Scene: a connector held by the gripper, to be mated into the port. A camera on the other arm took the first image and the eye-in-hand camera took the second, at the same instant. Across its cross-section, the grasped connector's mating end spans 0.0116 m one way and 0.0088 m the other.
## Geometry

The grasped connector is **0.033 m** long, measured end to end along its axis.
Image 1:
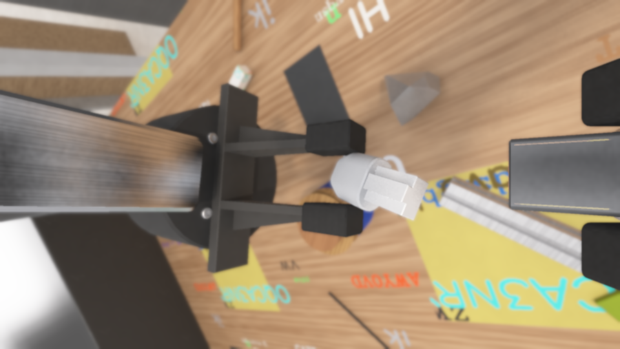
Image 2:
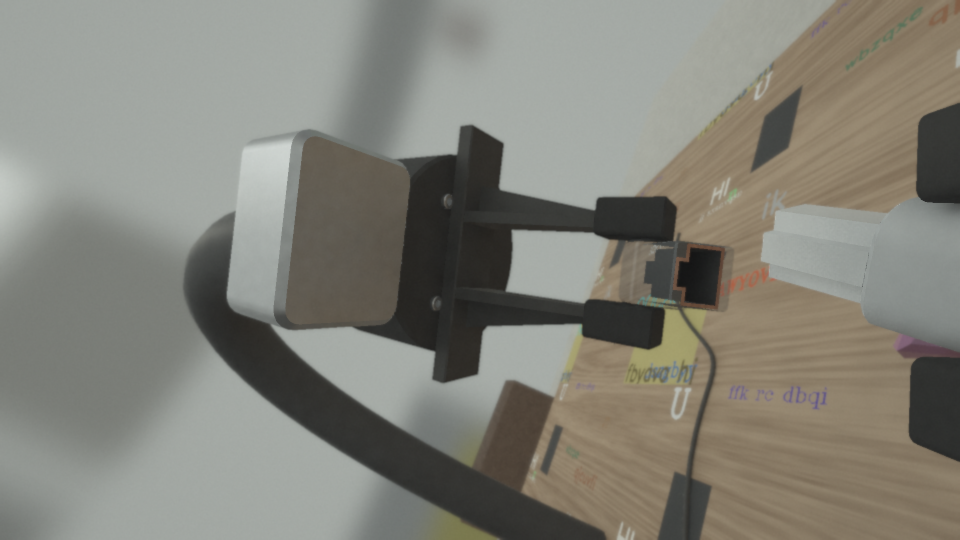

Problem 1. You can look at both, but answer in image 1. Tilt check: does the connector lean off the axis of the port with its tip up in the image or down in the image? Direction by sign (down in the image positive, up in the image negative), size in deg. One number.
13
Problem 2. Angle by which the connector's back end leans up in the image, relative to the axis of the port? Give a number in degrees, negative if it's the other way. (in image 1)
13
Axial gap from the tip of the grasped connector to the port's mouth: 21.3 mm
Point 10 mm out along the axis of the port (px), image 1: (461,174)
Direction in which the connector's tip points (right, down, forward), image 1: [0.53, 0.22, -0.82]
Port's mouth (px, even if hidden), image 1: (511,174)
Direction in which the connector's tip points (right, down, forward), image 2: [-0.33, -0.26, 0.91]
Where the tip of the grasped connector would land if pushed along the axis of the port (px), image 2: (706,245)
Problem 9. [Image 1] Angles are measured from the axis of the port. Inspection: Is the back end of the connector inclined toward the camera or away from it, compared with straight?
The back end is inclined 16° away from the camera.
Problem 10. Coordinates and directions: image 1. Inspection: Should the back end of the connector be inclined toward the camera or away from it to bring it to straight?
The back end should be inclined 16° toward the camera.
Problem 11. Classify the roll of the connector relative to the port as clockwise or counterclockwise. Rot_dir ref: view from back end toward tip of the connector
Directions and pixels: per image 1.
Counterclockwise
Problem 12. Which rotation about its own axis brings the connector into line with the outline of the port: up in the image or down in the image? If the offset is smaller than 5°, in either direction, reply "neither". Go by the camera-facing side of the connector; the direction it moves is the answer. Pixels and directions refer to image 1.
Down
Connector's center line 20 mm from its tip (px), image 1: (365,181)
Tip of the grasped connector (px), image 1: (415,198)
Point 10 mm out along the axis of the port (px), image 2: (734,278)
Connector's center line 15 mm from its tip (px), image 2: (894,262)
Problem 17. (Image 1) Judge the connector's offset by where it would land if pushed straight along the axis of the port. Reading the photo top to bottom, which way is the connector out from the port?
Toward the bottom
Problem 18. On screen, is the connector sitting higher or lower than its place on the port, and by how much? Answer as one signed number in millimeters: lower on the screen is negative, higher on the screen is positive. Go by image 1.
-6.9 mm
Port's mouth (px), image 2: (702,276)
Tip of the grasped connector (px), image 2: (785,240)
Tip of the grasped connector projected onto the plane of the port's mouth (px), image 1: (511,204)
